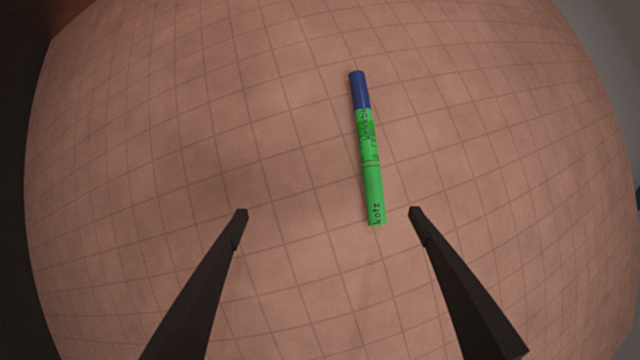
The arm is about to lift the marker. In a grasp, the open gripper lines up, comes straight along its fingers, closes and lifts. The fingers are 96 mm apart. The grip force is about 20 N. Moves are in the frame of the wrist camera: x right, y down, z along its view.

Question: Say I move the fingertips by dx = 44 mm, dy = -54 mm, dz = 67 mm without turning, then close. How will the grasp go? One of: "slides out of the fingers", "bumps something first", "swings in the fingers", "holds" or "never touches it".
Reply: holds

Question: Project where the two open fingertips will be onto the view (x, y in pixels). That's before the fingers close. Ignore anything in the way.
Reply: (321, 140) and (426, 141)

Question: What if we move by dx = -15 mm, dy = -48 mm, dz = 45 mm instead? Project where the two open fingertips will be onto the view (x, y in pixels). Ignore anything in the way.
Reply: (246, 144) and (369, 142)
